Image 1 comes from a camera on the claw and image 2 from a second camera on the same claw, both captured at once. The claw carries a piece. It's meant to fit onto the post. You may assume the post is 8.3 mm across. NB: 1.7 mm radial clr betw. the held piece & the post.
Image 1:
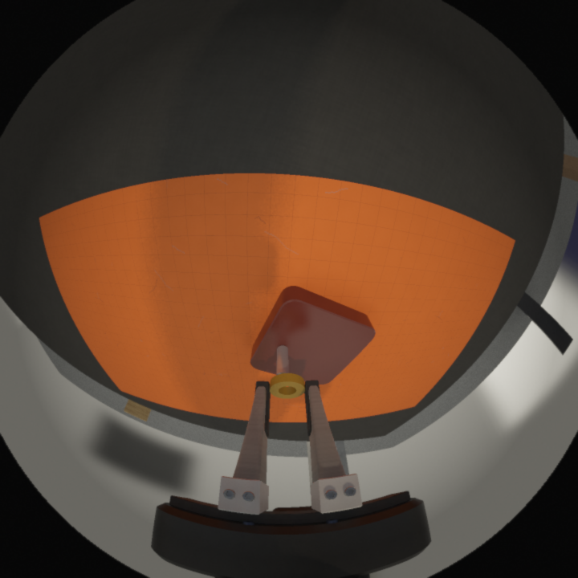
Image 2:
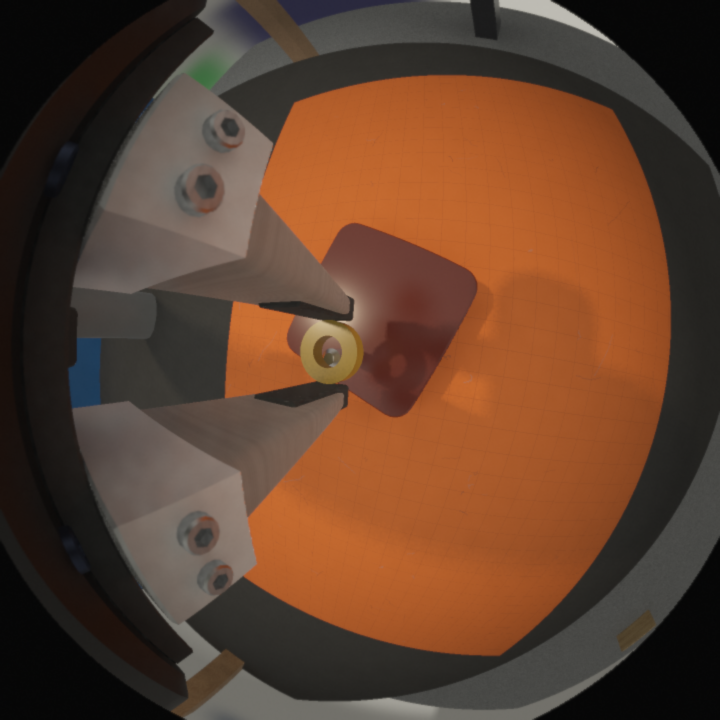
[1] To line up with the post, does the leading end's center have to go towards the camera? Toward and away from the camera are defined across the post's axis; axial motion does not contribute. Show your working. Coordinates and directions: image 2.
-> Image 2: leading end at (335, 351), post at (328, 358)
Image 1: leading end at (287, 382), post at (282, 378)
Let g be the gap along the axis, d the offset away from image 2's camera, and s the offset downward in image 2
s ≈ -2.6 mm
In image 2 it looks -2.6 mm out along the axis: 0.46 g + 0.89 d + 0.03 s = -2.6
In image 1 it looks 3.0 mm out along the axis: 0.83 g - 0.55 d + 0.08 s = 3.0
Solving: g = 1.5 mm, d = -3.6 mm
Final answer: No
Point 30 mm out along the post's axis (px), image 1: (282, 419)
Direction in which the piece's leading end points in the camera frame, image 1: [-0.02, -0.50, 0.87]
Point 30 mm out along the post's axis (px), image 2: (280, 362)
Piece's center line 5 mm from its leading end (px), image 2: (329, 351)
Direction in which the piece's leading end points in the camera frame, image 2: [0.35, -0.02, 0.94]
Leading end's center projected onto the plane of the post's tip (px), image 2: (336, 351)
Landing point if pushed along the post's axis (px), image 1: (287, 380)
